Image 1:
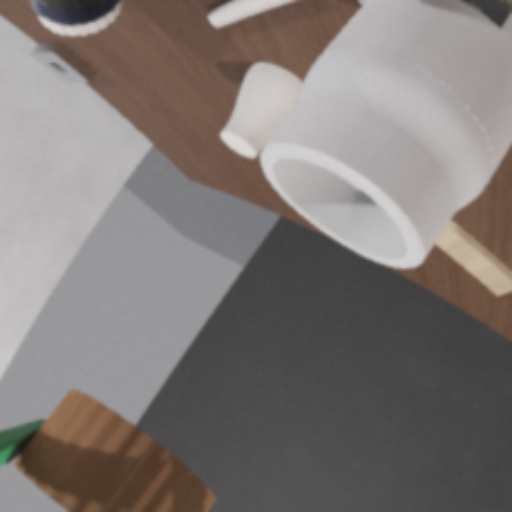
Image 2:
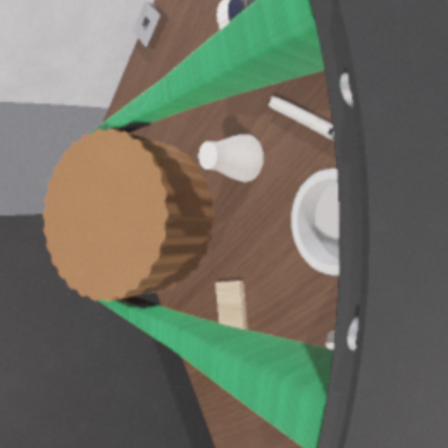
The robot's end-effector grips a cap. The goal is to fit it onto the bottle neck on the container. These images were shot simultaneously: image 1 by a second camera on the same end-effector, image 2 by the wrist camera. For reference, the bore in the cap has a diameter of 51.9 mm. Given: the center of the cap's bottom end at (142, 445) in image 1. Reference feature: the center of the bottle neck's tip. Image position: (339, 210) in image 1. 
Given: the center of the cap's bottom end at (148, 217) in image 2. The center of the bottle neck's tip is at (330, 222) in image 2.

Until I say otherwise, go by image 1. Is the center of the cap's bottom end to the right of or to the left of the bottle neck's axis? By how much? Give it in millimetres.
Left, 7 mm

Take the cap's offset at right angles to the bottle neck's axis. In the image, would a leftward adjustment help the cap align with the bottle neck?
No

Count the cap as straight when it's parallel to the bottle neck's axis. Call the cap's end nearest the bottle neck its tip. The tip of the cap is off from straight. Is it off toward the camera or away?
away

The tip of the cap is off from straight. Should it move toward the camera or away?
toward

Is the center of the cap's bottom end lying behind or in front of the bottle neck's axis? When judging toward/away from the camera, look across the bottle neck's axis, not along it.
Behind

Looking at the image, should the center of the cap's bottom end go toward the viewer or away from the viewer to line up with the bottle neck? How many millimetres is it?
Toward, 25 mm

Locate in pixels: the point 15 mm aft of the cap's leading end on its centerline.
(113, 483)

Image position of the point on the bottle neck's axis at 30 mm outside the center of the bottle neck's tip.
(276, 299)

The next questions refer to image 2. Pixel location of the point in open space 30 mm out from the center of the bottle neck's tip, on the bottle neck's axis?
(294, 225)

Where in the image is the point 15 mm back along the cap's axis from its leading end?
(123, 215)

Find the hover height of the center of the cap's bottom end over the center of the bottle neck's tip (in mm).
88 mm

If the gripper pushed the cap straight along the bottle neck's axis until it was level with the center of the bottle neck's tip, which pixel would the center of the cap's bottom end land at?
(289, 210)

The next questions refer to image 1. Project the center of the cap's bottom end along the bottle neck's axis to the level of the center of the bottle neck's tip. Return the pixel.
(301, 217)

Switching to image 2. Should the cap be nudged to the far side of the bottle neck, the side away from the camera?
No

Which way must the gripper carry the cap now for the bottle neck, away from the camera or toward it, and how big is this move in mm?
Toward the camera, 26 mm.
